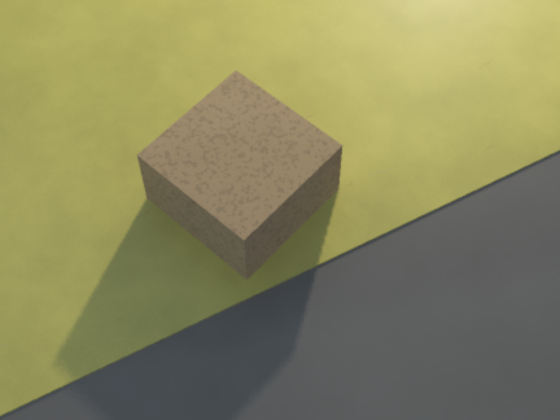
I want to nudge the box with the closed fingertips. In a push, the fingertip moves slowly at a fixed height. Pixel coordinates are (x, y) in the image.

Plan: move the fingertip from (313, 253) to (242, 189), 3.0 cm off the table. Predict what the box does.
It slides, and turns clockwise by about 20° (seen from above).
